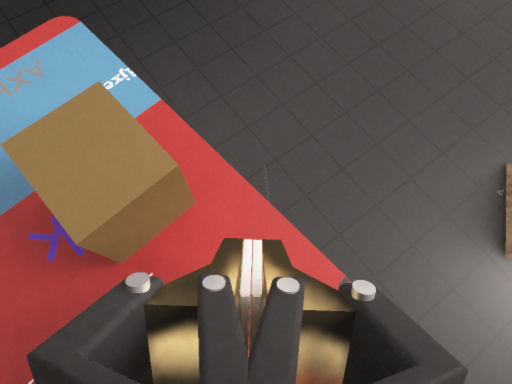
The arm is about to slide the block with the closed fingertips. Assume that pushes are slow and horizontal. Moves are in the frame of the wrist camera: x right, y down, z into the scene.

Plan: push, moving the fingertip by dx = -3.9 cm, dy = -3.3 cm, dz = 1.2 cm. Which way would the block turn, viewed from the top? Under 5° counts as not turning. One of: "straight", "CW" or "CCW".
CCW

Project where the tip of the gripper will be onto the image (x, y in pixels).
(127, 159)

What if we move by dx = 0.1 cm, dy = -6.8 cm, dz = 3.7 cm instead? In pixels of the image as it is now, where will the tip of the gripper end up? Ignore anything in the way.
(256, 76)
